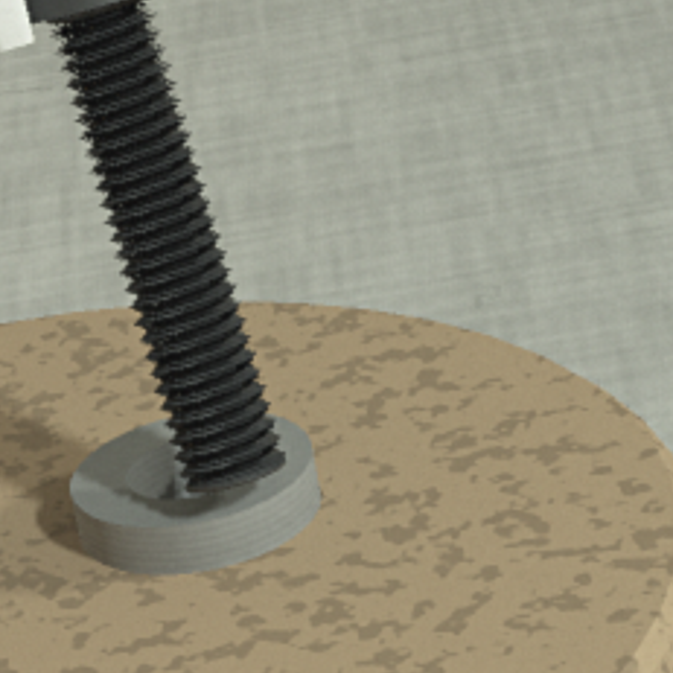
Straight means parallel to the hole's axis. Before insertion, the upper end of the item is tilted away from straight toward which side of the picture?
Left

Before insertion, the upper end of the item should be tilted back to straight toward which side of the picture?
Right

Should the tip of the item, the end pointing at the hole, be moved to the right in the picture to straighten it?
No

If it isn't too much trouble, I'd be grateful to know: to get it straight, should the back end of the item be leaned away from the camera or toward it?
Toward

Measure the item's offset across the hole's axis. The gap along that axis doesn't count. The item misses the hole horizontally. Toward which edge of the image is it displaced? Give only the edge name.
right

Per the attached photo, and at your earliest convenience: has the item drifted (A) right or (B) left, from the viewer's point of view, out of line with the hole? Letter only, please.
A

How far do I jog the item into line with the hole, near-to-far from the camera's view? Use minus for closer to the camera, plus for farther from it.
+6.4 mm

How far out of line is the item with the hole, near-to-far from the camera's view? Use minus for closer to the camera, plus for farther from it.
-6.4 mm
